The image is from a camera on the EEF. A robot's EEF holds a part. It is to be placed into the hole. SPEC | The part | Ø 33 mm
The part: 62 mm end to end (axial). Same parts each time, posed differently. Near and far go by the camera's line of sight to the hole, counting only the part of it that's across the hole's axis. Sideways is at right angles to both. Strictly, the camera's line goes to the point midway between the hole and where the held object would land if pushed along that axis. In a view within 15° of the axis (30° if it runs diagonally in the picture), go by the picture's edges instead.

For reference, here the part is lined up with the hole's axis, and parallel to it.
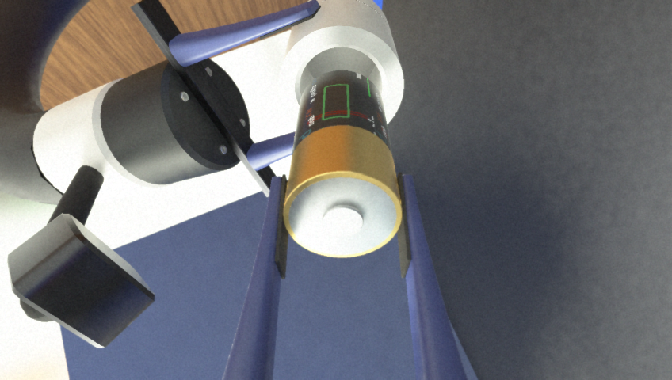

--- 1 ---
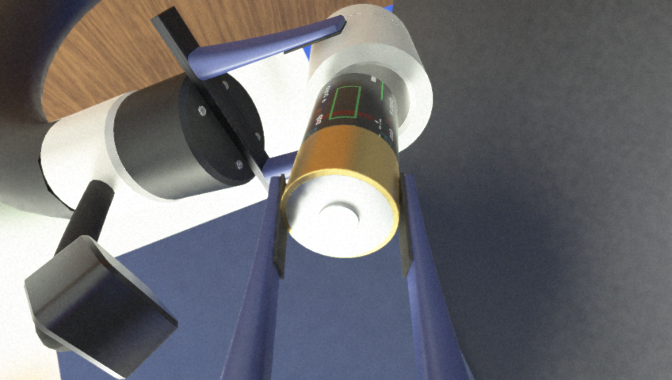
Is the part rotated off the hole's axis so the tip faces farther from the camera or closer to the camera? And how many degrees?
farther, 1°
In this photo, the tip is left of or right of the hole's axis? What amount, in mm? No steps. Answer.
left, 5.2 mm
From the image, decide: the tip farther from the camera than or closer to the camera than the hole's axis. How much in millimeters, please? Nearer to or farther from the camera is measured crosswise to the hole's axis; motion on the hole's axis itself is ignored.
closer, 3.0 mm
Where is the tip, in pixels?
(355, 113)
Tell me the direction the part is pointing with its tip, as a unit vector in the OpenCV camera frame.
[0.10, -0.64, 0.76]

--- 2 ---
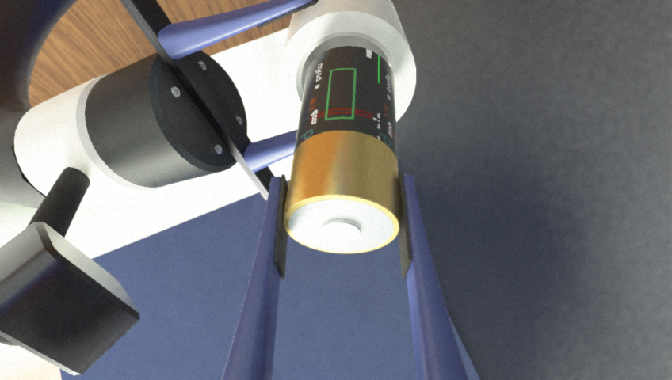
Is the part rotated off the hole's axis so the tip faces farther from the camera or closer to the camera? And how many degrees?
closer, 15°
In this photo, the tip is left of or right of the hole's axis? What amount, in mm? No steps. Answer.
right, 1.0 mm
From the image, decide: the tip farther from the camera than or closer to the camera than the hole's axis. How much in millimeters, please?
closer, 2.7 mm
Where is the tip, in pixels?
(349, 84)
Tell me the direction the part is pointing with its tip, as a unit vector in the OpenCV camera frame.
[0.05, -0.83, 0.55]

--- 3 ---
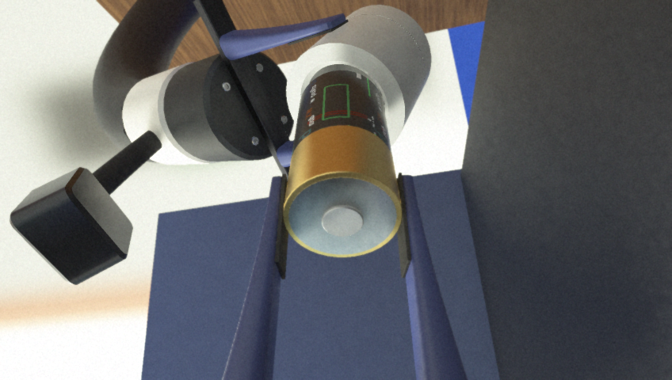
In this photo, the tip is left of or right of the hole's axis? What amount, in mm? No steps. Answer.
right, 0.2 mm
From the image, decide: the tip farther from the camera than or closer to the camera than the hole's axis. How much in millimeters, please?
closer, 5.4 mm
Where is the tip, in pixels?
(341, 110)
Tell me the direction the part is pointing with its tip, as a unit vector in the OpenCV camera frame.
[-0.01, -0.66, 0.75]

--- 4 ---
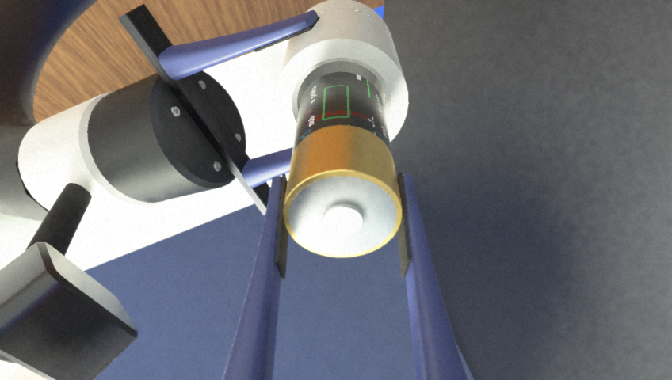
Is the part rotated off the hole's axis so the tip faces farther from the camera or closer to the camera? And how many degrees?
0°
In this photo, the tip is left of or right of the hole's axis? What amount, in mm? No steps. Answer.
0.0 mm
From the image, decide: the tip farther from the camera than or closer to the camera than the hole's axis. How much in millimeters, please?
farther, 0.8 mm
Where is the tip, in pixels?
(341, 111)
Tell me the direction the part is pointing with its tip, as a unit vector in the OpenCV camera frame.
[-0.01, -0.65, 0.76]

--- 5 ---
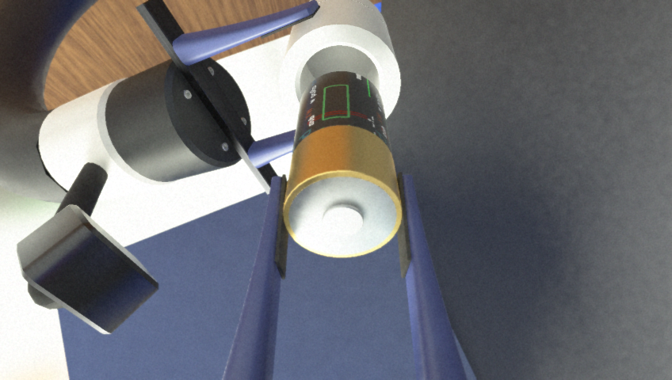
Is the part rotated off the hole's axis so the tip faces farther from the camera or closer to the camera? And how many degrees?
0°
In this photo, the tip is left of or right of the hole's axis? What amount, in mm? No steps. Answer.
right, 0.5 mm
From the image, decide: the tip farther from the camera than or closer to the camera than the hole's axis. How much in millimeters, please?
closer, 0.7 mm
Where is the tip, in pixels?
(341, 111)
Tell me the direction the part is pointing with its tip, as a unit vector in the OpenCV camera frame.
[-0.01, -0.66, 0.75]

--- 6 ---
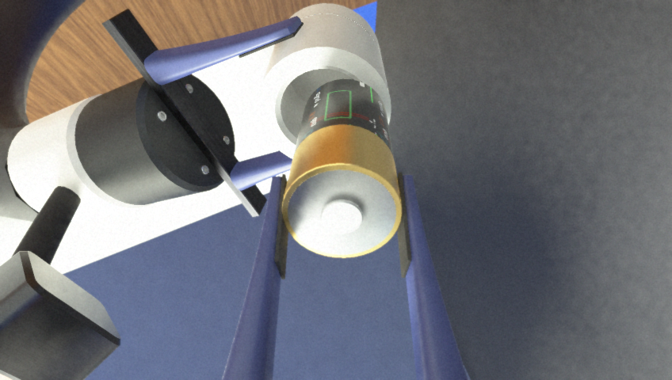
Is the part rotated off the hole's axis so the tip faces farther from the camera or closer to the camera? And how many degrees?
farther, 5°
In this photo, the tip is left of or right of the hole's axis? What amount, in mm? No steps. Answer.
right, 8.2 mm
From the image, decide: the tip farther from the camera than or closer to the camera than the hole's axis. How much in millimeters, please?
farther, 1.5 mm
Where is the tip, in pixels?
(345, 119)
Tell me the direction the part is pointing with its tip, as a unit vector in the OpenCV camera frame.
[0.02, -0.60, 0.80]

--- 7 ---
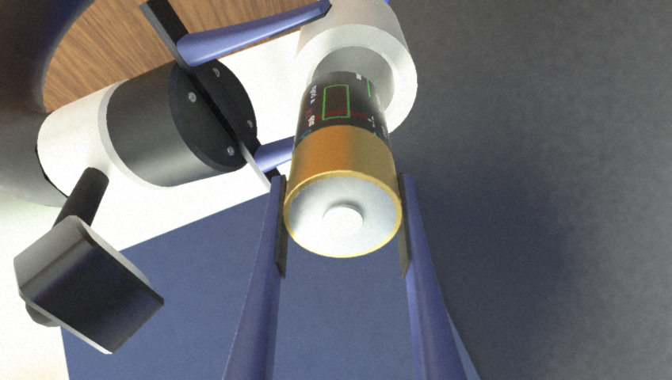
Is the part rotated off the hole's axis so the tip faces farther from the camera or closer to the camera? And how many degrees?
0°
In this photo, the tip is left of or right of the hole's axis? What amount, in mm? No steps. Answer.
left, 5.1 mm
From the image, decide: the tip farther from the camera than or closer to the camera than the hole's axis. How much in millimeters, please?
farther, 1.7 mm
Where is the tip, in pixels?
(341, 111)
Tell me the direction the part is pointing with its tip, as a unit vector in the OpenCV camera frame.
[-0.01, -0.66, 0.75]
